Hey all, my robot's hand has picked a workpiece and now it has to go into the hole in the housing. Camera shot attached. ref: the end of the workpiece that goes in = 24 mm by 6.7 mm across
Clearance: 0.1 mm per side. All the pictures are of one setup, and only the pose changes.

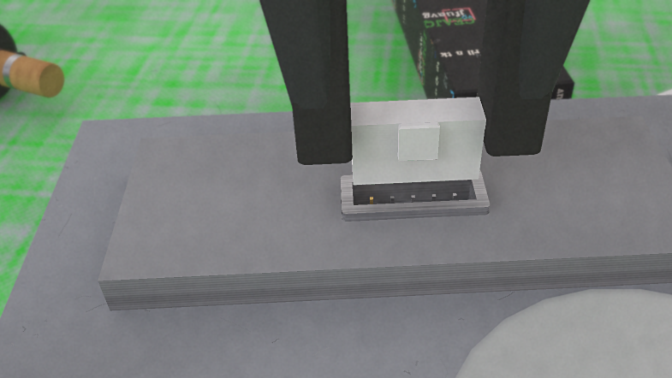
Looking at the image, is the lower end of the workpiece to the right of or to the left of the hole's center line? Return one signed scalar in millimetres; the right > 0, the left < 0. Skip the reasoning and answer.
0.0

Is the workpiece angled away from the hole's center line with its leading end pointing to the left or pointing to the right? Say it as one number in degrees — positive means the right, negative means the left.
0

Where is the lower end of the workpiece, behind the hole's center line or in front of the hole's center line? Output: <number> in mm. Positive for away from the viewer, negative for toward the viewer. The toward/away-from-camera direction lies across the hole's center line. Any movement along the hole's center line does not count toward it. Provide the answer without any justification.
0.0

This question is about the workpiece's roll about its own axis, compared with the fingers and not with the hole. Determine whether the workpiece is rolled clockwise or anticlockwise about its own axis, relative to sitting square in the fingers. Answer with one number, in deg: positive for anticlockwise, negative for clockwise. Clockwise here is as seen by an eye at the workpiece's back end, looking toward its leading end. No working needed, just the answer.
0

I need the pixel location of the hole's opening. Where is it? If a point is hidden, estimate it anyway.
x=413, y=190

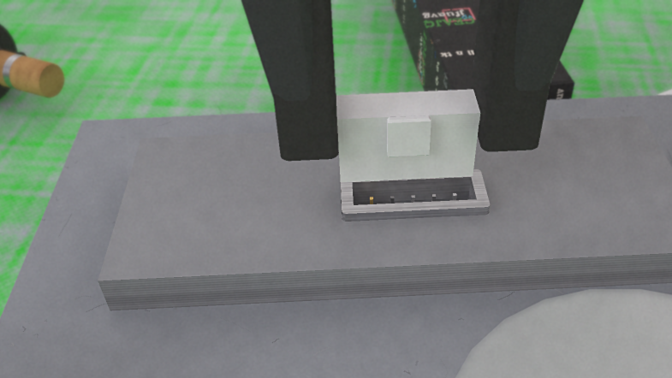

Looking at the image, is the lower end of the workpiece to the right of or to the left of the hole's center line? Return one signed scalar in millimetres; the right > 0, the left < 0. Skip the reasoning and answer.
-1.8

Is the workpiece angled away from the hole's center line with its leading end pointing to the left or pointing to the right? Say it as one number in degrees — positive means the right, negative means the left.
0

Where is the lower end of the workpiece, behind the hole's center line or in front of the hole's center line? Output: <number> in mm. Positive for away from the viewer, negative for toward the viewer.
-5.2

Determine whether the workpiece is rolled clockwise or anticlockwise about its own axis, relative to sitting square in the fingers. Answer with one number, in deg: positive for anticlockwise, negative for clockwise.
0

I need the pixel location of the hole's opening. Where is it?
x=413, y=190

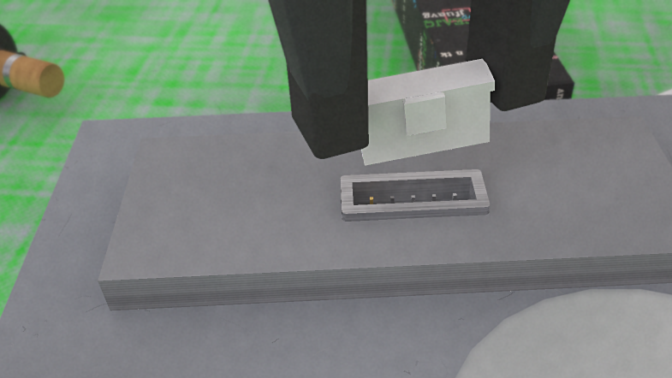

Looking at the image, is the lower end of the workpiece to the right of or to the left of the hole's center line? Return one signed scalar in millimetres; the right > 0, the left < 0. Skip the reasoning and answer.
1.6

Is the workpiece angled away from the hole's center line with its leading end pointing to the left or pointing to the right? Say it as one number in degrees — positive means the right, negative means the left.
6

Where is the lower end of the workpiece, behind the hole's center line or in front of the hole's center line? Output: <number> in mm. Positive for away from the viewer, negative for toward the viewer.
2.5

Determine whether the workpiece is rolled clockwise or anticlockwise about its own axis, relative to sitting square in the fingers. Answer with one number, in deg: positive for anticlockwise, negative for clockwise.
-14

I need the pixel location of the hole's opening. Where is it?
x=413, y=190

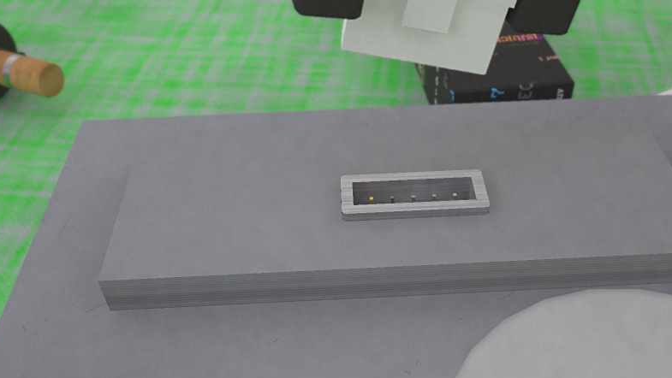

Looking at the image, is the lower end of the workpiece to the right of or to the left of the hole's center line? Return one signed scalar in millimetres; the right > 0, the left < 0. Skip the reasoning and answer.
-1.1

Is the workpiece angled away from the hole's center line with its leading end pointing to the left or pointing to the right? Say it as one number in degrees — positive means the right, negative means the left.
-12

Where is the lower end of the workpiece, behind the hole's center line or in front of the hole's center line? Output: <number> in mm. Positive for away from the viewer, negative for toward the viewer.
-2.2

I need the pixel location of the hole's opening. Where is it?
x=413, y=190

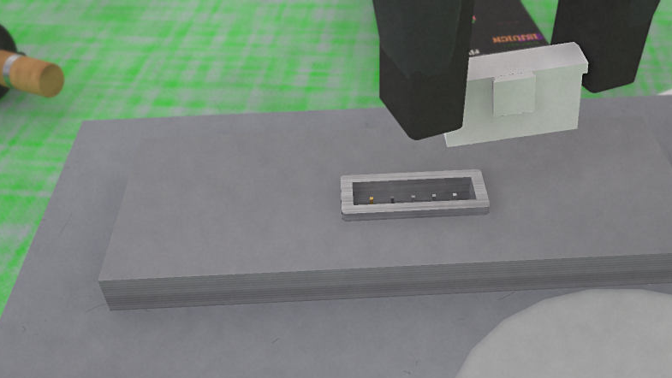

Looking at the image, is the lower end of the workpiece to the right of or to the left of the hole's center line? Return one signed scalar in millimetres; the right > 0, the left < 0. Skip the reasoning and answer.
16.9

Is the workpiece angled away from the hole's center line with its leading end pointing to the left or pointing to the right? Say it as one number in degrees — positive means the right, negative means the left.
6

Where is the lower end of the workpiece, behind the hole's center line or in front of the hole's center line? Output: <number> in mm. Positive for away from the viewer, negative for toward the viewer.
4.9

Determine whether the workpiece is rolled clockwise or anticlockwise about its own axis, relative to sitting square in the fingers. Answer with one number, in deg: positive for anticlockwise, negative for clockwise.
-19

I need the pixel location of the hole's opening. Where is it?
x=413, y=190

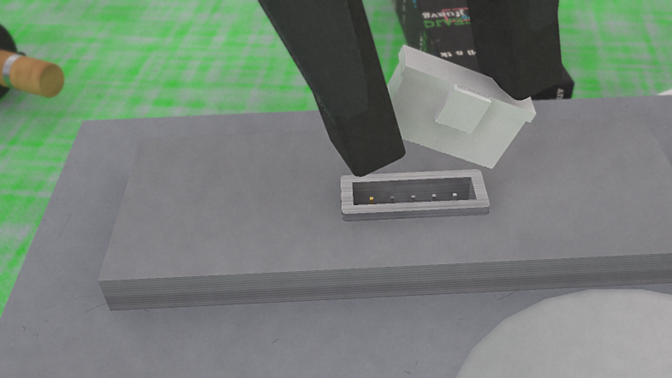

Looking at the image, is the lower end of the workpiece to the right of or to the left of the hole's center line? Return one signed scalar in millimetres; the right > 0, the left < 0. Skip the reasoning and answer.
3.3

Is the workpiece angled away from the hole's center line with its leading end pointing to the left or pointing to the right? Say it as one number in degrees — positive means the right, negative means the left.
-24

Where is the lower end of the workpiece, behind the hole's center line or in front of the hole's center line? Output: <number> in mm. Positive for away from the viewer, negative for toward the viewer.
0.9

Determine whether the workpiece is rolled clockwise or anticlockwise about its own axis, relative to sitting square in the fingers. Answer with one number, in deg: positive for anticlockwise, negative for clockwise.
-26

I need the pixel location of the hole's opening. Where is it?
x=413, y=190

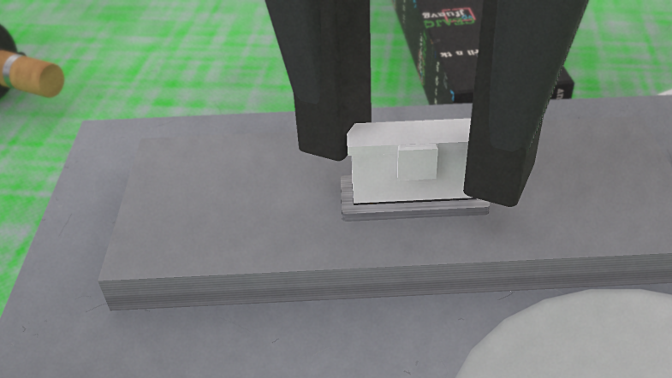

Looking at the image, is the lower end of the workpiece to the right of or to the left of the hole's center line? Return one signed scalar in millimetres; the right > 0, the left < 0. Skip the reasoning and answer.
-0.1

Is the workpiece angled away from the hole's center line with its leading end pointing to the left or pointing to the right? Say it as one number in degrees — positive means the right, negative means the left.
0

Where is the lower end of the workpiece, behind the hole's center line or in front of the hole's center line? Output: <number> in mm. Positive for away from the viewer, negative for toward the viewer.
0.0

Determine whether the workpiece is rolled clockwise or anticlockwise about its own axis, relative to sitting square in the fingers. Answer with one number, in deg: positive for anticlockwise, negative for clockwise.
27

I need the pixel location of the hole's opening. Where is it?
x=413, y=190

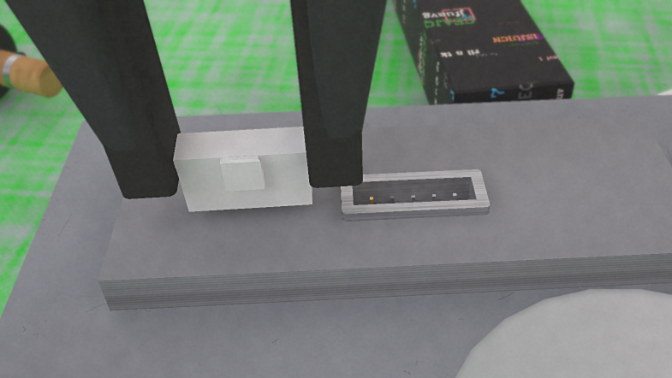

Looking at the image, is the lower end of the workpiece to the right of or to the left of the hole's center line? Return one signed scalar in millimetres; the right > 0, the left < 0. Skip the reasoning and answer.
-32.1

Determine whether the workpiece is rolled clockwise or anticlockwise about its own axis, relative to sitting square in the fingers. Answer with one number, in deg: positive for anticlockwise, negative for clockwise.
0

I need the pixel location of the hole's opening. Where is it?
x=413, y=190
